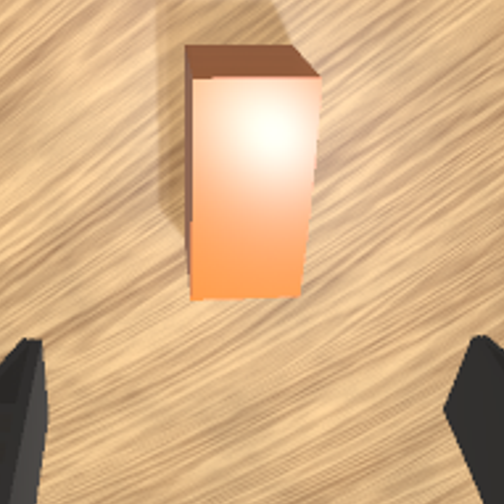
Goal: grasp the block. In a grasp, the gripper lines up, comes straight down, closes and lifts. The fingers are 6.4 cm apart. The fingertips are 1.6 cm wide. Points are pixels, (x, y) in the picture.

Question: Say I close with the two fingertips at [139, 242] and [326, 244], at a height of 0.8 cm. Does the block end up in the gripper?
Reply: Yes
